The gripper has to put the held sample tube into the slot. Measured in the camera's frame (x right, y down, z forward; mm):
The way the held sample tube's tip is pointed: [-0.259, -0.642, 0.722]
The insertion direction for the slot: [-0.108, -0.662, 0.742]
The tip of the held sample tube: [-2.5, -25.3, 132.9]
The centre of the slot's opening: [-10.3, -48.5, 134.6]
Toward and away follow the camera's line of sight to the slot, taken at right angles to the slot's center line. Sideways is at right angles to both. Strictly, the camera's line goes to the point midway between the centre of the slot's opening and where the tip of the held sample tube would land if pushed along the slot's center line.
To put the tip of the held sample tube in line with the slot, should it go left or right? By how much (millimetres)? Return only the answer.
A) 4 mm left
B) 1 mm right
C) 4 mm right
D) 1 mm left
A
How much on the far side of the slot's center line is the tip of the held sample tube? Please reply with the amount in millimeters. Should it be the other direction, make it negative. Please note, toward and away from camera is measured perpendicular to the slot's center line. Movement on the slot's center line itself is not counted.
17
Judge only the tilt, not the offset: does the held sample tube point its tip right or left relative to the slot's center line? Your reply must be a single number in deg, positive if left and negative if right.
9
